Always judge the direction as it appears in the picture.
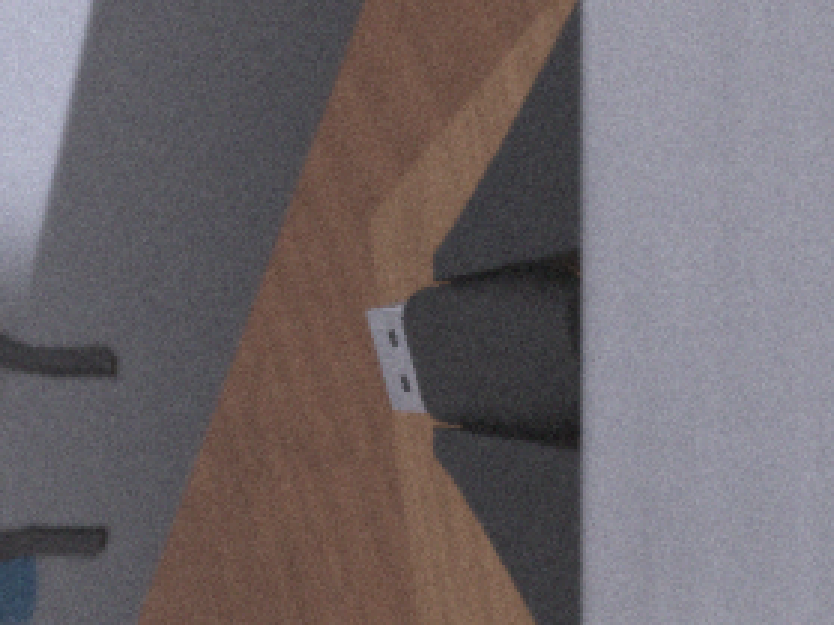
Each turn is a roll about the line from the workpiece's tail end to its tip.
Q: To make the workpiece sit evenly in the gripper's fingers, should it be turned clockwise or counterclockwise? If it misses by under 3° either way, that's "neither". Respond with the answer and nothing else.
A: Clockwise
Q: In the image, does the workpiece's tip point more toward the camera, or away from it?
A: Away
